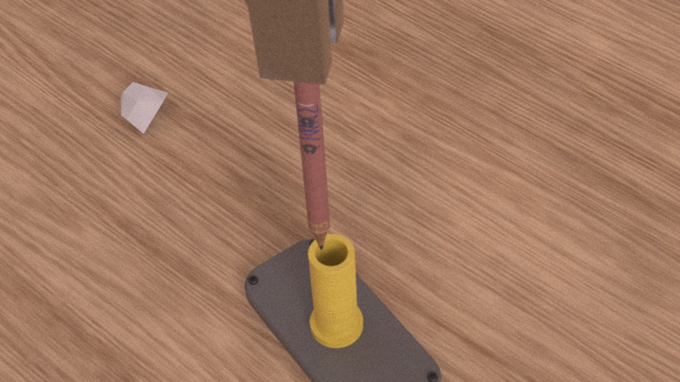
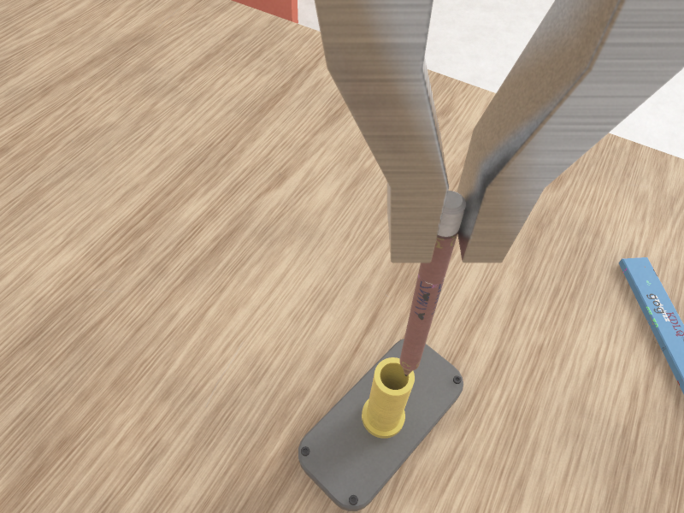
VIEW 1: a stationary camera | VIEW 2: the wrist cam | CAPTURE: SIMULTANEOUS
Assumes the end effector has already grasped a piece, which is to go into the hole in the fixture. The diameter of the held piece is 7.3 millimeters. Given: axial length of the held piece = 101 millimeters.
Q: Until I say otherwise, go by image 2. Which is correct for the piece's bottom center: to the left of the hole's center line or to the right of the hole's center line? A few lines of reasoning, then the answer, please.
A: Bottom at (406, 375), hole at (394, 376)
Gap along the axis ≈ 6.4 mm
Pushed straight in, it lands at (403, 382)
Its miss has a component of 10.8 px to the right
Scale that way ≈ 2.57 px/mm
Offset = 10.8 / 2.57 = 4.2 mm
Answer: right

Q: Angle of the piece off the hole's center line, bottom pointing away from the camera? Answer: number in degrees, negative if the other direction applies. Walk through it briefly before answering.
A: Bottom at (406, 375)
50 mm back along its center line: (422, 310)
If it were straight, that would be at (427, 309)
The difference has a component of 3.0 px nearer to the camera
At about 2.77 px/mm, that's 3.0 / 2.77 = 1.1 mm
Its rear end leans asin(1.1 / 50) = 1° that way, so its bottom points further from the camera
Answer: 1

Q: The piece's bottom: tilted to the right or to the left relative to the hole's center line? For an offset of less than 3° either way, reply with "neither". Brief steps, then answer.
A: Bottom at (406, 375)
50 mm back along its center line: (422, 310)
If it were straight, that would be at (427, 309)
The difference has a component of 4.5 px to the left
At about 3.32 px/mm, that's 4.5 / 3.32 = 1.4 mm
Its rear end leans asin(1.4 / 50) = 2° that way, so its bottom points to the right
Answer: neither
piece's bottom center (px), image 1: (321, 249)
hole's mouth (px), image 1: (331, 252)
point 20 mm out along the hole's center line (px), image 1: (328, 217)
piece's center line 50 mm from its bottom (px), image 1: (312, 147)
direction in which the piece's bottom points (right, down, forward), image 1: [0.04, 0.66, 0.75]
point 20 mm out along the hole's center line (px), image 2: (400, 353)
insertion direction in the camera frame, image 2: [-0.03, 0.59, 0.81]
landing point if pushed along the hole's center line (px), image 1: (322, 260)

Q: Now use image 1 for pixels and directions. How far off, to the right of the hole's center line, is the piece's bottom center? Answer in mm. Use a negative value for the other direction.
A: -3.3

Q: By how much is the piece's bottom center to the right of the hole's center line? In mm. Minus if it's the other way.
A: -3.3
